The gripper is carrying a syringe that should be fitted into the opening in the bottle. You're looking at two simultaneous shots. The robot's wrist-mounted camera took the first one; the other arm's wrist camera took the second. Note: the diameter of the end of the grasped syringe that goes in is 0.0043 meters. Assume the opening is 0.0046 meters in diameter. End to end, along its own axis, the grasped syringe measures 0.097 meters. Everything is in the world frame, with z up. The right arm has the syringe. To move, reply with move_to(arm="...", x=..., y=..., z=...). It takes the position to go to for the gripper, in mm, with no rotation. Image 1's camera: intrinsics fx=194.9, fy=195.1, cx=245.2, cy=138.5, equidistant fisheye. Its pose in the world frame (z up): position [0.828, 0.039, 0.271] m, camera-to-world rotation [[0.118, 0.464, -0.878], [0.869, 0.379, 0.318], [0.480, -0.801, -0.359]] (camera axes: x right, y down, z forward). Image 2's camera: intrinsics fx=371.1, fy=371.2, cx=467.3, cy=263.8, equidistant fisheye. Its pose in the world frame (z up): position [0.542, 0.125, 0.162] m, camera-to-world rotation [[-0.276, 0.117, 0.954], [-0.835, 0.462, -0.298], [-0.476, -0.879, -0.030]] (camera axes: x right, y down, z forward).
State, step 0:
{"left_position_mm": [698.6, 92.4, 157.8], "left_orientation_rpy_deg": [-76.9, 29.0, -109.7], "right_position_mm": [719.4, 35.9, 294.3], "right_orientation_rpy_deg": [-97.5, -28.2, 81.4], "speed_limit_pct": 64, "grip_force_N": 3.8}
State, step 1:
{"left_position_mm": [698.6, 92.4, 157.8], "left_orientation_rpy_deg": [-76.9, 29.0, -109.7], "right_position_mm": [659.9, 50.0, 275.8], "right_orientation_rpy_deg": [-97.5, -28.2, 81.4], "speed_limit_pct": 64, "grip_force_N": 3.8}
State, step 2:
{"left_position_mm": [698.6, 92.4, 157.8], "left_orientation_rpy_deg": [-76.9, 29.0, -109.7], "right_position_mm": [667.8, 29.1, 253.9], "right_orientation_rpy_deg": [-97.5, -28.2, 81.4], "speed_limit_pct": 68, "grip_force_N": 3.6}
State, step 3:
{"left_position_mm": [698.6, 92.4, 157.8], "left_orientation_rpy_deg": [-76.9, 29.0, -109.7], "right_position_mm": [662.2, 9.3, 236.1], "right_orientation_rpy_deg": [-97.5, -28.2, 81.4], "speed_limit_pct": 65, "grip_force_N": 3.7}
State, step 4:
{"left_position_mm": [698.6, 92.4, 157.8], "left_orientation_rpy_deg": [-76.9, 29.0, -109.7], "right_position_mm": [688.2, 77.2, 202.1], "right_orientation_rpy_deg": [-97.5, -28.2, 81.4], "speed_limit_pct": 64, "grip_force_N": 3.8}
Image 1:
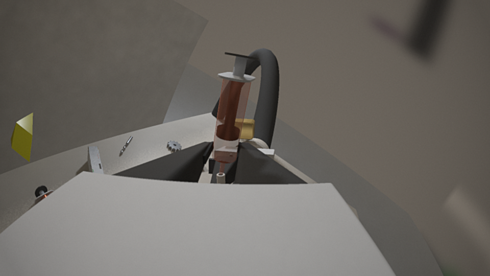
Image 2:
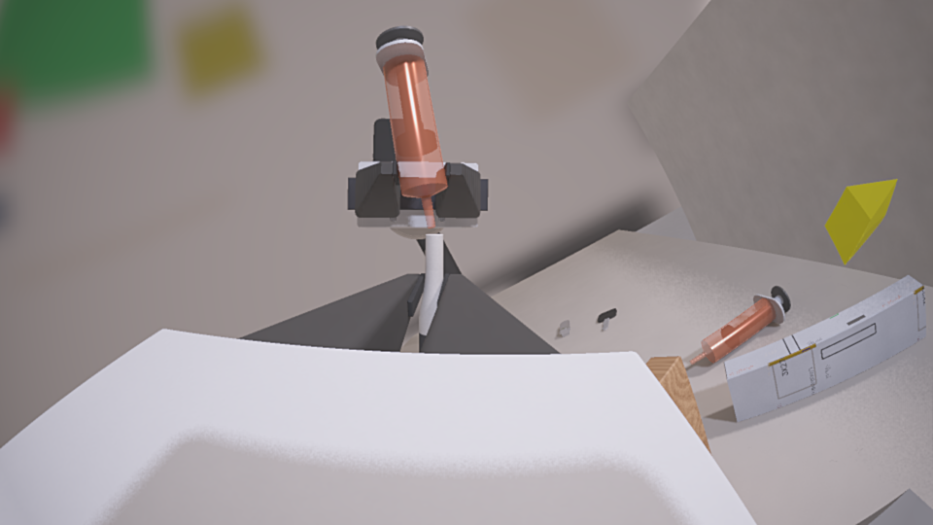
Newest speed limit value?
64%
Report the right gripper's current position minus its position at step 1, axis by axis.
[28.3, 27.2, -73.7]
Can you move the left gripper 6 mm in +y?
move_to(arm="left", x=698.6, y=98.4, z=157.8)
